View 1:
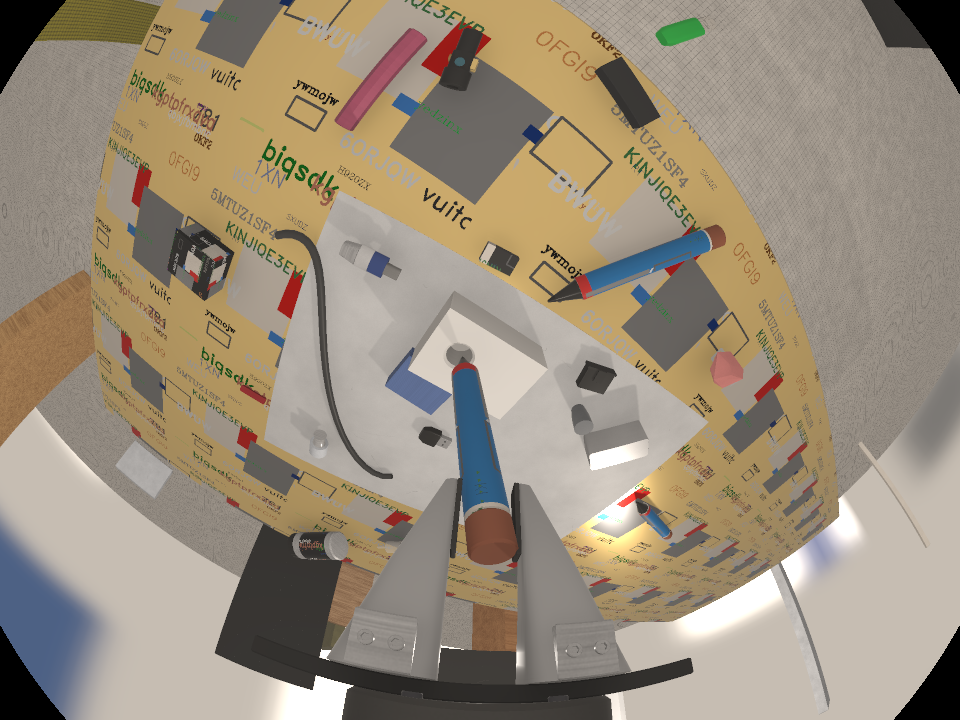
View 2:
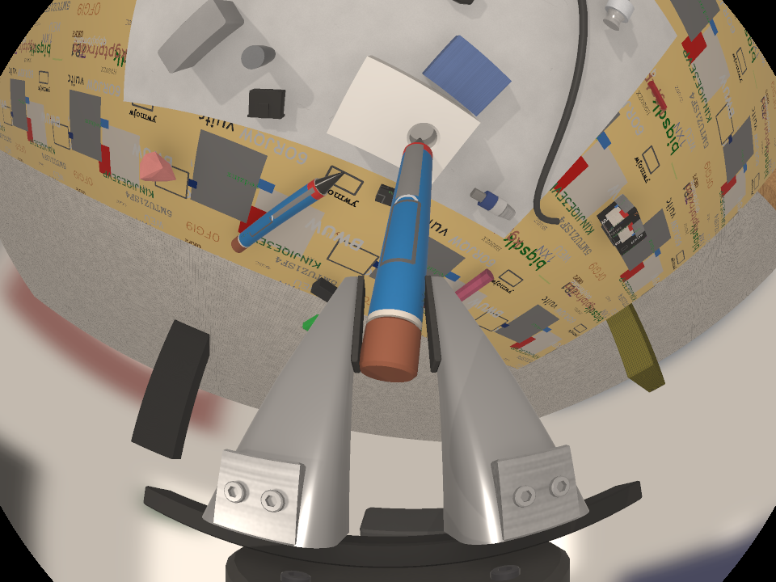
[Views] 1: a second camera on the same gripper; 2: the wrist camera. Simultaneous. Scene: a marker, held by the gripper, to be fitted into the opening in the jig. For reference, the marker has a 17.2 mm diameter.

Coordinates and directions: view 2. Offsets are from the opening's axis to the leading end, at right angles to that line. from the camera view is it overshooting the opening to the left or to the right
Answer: to the left

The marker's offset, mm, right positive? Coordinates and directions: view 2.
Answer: -2 mm

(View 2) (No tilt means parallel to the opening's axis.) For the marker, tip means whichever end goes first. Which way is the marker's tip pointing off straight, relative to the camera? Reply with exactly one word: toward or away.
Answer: toward

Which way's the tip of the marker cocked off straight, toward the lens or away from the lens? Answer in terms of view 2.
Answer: Toward

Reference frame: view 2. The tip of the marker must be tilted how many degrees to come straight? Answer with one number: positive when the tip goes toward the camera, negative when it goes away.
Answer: -4°

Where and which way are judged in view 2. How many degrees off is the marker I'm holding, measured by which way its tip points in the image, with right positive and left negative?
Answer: 8°

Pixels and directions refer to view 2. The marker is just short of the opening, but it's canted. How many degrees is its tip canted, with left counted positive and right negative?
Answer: -8°
